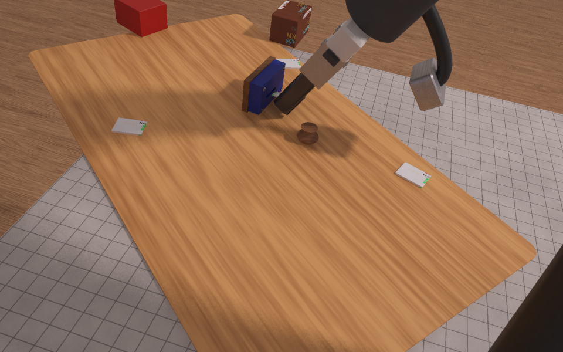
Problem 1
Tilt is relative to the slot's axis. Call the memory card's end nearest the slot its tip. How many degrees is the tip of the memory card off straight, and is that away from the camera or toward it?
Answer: 9°, toward the camera

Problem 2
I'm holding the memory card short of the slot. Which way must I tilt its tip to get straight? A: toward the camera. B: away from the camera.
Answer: B
